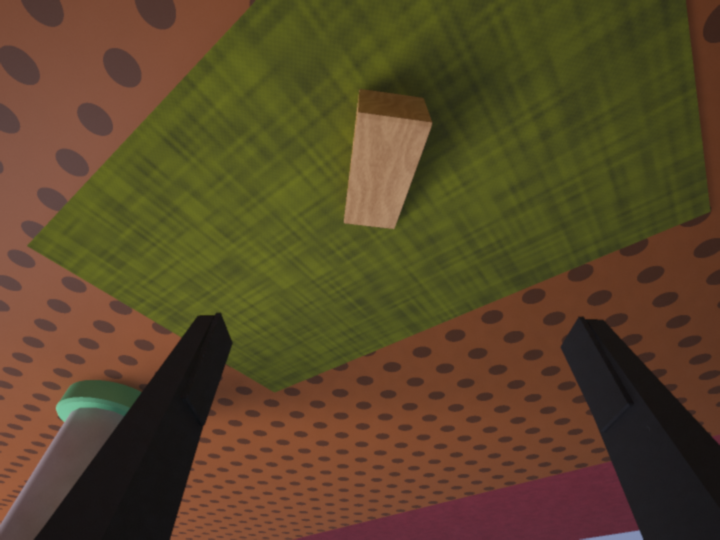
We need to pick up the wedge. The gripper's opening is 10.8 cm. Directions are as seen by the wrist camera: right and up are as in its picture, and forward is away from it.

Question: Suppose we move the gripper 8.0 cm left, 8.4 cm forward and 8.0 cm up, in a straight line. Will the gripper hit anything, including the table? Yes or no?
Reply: Yes

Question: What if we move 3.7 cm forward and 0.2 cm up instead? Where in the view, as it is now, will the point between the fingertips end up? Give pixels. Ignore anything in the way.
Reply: (387, 310)

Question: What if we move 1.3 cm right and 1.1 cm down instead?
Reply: (437, 363)

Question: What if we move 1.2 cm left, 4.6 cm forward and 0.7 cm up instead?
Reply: (359, 297)

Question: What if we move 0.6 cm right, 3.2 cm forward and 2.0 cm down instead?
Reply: (404, 366)

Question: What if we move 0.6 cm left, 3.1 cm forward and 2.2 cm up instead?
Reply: (373, 263)

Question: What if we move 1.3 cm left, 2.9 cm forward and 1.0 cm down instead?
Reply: (357, 342)

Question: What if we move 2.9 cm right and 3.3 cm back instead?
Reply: (540, 354)

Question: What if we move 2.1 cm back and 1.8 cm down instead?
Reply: (405, 413)
